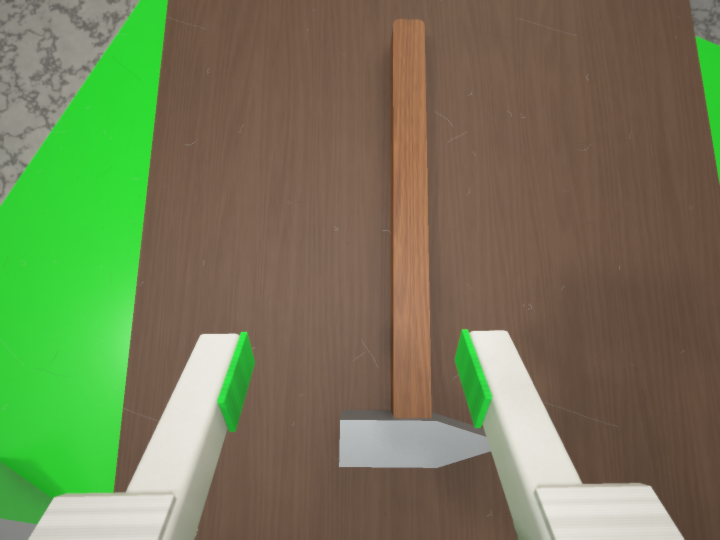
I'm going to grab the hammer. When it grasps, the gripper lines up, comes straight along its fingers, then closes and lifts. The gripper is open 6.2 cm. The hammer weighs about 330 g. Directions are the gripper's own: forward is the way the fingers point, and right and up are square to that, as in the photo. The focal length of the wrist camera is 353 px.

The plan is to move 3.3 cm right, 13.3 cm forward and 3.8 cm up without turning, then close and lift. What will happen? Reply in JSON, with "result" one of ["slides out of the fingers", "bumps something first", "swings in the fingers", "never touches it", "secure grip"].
{"result": "never touches it"}

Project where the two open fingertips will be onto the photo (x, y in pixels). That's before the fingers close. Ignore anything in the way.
(357, 113) and (470, 112)

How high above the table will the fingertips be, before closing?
4.0 cm
